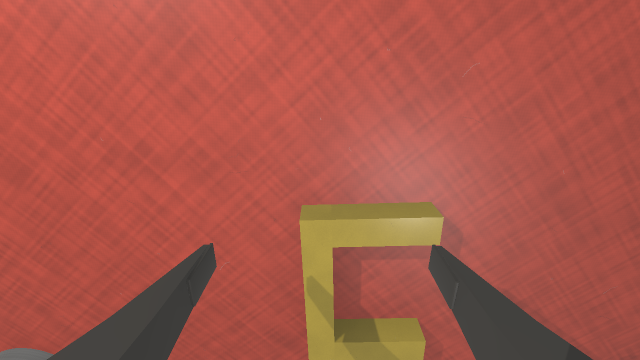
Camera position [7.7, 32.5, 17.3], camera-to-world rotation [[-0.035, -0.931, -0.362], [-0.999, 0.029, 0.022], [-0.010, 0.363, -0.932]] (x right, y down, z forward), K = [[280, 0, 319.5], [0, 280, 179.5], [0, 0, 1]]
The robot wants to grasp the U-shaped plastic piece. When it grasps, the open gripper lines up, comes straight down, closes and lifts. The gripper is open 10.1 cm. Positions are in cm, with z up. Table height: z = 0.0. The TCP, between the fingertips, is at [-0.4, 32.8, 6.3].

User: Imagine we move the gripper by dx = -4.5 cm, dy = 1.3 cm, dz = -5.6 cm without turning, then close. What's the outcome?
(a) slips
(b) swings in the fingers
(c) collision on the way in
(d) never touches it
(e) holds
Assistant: e
